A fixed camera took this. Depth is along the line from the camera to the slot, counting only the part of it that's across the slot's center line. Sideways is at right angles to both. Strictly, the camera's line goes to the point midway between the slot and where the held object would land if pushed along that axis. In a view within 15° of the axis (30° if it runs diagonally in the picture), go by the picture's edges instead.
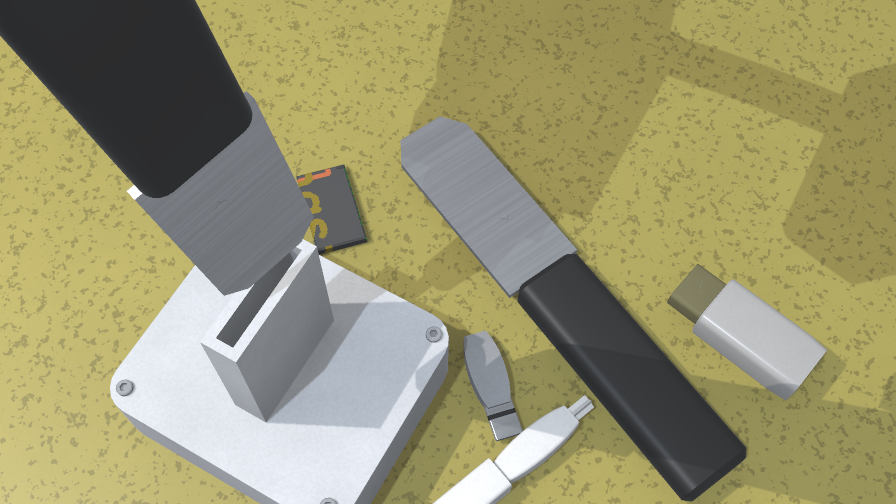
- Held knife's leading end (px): (273, 263)
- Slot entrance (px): (259, 293)
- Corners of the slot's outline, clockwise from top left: (284, 241), (301, 250), (233, 347), (215, 338)
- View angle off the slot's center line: 26 deg
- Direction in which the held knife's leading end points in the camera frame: [0.05, 0.32, 0.95]
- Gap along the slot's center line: 10.3 mm
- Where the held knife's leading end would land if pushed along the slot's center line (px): (279, 282)
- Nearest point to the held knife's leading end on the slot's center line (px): (252, 274)
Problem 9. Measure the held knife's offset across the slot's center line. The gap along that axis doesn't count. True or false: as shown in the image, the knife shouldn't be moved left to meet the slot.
False
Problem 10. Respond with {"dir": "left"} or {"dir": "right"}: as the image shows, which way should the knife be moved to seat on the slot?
{"dir": "left"}
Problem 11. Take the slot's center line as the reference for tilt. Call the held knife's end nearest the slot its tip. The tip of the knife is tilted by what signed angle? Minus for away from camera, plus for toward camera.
-6°
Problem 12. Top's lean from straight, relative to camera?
6° toward the camera.
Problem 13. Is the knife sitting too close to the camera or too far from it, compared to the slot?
Too far
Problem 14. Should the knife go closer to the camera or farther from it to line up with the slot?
Closer
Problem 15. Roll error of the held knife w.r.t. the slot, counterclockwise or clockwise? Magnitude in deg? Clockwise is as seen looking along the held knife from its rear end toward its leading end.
17 deg clockwise
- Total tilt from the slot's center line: 9 deg
